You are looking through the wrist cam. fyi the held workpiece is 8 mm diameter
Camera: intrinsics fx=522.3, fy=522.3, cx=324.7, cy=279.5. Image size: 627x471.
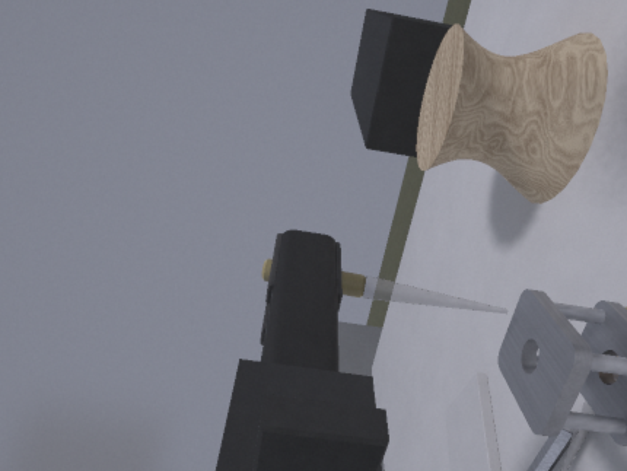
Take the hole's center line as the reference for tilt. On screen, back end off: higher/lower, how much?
Higher, 1.8°

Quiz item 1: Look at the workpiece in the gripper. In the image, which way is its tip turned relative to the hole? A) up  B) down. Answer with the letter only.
B

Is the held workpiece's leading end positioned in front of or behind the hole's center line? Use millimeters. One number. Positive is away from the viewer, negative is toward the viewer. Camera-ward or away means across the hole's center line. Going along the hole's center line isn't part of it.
10.4
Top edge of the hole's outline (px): (532, 338)
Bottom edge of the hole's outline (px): (527, 373)
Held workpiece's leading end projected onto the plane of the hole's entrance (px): (519, 313)
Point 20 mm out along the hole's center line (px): (469, 347)
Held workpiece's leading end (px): (507, 311)
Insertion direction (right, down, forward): [0.99, 0.15, 0.09]

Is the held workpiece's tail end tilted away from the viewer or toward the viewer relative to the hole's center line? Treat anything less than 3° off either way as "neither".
Away

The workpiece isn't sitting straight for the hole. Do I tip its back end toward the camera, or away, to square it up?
Toward
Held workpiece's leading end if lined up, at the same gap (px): (516, 354)
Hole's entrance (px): (529, 356)
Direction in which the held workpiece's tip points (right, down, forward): [0.98, 0.17, -0.06]
